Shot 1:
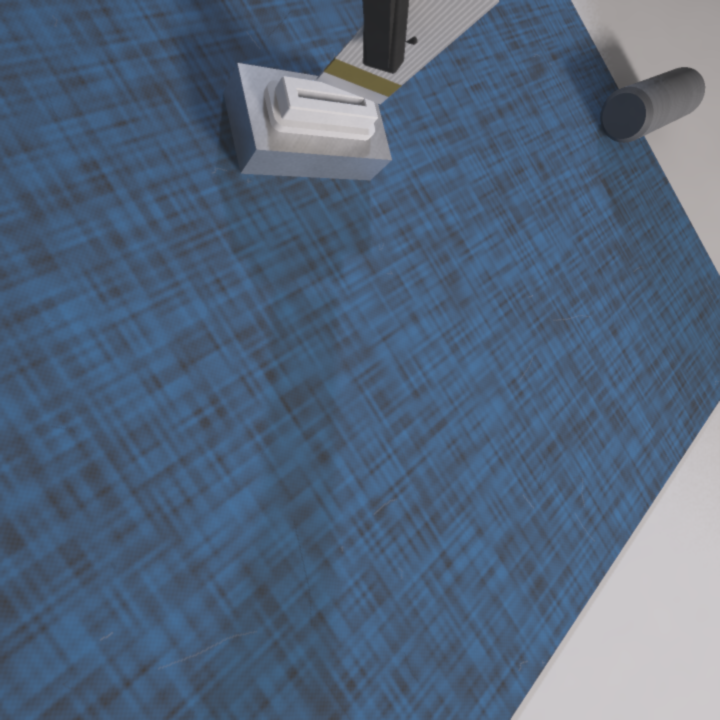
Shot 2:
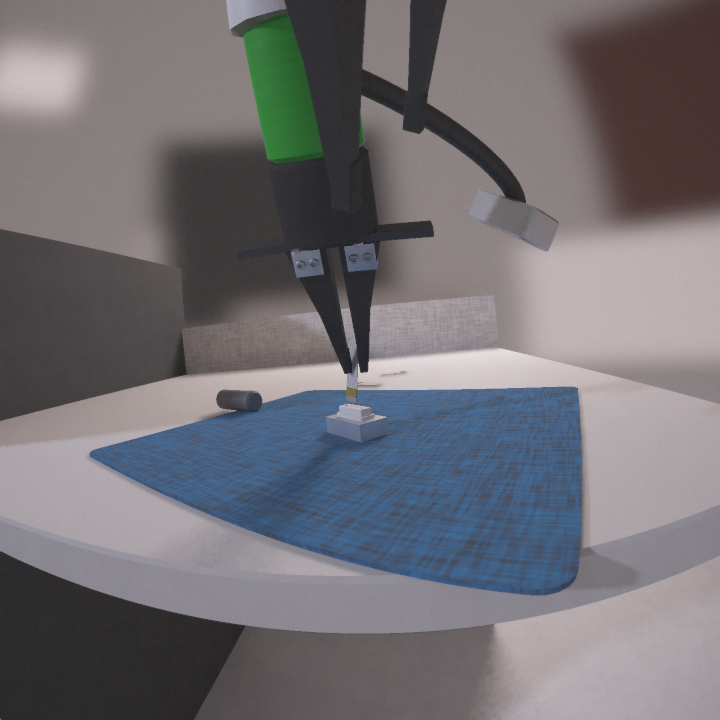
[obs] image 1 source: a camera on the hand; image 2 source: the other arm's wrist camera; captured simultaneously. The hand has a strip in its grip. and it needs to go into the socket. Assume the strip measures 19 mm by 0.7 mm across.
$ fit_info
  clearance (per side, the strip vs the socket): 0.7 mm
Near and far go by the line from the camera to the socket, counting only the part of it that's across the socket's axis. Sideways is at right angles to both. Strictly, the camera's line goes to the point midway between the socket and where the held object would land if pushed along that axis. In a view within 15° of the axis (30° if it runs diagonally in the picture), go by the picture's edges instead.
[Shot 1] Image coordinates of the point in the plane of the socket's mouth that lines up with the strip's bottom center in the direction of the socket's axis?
[343, 99]
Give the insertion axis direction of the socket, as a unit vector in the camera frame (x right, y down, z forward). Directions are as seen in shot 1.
[-0.50, 0.22, 0.84]
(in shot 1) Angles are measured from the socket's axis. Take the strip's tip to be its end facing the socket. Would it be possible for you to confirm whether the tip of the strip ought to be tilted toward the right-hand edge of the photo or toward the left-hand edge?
It ought to be tilted toward the right-hand edge.
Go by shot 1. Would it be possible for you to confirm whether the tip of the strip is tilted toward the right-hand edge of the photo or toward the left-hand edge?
It is tilted toward the left-hand edge.
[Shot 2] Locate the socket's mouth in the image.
[354, 406]
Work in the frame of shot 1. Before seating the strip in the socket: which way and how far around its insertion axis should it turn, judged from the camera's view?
counterclockwise 13°
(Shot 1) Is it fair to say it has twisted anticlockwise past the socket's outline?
No
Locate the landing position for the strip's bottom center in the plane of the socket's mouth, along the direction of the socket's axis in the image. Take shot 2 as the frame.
[351, 406]
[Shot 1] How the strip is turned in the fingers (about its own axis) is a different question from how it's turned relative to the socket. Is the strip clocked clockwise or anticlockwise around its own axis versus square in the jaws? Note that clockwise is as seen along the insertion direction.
Anticlockwise
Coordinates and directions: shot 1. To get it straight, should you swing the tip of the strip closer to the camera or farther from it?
closer
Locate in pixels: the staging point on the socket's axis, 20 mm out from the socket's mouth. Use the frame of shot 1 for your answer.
[373, 44]
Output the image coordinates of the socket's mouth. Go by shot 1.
[332, 97]
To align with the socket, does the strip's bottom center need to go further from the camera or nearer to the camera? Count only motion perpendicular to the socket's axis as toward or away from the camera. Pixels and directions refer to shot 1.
Nearer
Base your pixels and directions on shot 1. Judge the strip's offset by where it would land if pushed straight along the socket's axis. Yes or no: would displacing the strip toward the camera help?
Yes
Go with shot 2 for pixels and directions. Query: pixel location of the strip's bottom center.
[351, 401]
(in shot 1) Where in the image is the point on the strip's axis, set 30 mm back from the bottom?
[419, 23]
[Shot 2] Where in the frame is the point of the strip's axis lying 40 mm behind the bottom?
[353, 345]
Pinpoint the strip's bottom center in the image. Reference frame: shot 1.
[349, 91]
